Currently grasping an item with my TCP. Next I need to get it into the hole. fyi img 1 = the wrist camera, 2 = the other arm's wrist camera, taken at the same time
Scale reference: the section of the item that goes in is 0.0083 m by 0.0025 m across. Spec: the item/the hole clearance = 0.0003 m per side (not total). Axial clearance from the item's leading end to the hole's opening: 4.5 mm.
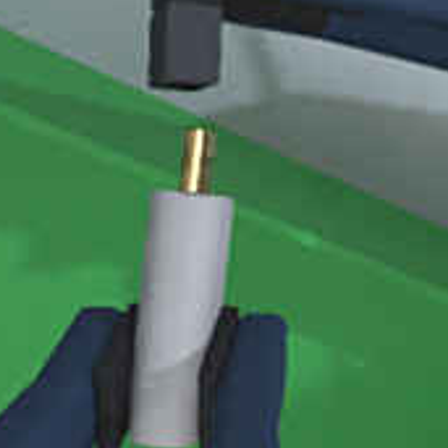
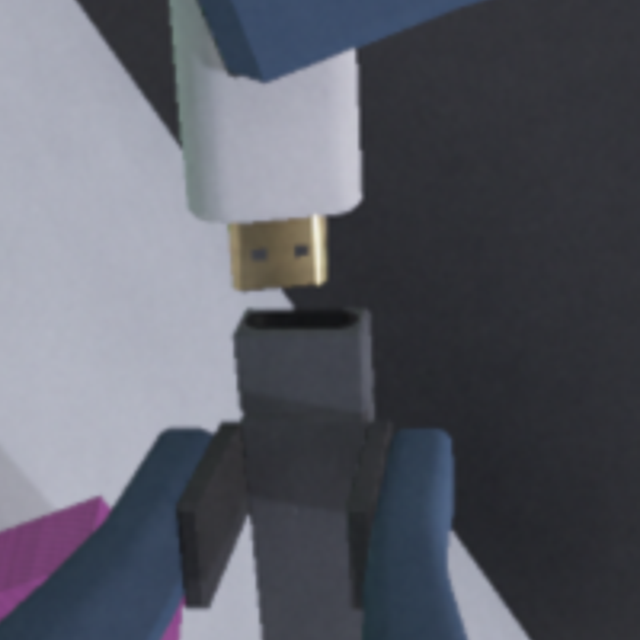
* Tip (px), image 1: [201, 130]
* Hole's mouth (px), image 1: [182, 87]
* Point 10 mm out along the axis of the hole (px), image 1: [179, 179]
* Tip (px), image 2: [280, 284]
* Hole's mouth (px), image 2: [301, 319]
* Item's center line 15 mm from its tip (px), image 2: [270, 115]
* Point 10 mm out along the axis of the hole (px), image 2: [294, 216]
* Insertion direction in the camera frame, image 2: [0.00, 0.92, 0.40]
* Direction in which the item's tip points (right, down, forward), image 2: [0.00, 0.94, 0.33]
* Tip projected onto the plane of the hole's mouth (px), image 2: [283, 331]
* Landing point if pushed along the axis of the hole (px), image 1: [202, 89]

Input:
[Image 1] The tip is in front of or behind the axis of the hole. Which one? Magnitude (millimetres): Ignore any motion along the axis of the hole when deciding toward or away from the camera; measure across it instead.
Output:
Behind, 1.6 mm

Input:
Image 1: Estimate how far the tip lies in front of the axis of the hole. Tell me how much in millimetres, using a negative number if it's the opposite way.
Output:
-1.6

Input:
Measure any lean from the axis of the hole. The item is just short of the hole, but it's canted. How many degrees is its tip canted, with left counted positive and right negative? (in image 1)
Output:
-4°

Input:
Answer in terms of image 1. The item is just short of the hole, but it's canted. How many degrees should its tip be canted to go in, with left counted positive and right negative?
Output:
+4°

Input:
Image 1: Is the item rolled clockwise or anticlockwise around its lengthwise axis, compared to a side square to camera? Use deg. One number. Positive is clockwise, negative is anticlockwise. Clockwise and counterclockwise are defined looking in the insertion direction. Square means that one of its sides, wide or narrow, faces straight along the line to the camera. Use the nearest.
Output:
-9

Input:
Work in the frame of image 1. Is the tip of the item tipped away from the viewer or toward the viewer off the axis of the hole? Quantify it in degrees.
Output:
Away, 1 degree

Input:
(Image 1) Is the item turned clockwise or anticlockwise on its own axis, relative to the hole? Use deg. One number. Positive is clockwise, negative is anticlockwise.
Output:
-20

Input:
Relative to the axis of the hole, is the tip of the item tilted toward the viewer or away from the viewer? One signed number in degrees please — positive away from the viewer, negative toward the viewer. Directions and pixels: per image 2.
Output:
-4

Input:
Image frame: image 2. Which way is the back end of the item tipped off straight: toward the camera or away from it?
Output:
The back end is tipped away from the camera.

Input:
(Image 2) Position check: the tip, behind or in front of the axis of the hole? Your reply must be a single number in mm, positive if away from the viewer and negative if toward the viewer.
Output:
-2.2

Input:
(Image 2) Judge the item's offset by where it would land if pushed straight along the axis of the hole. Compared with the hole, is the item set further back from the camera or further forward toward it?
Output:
Further forward
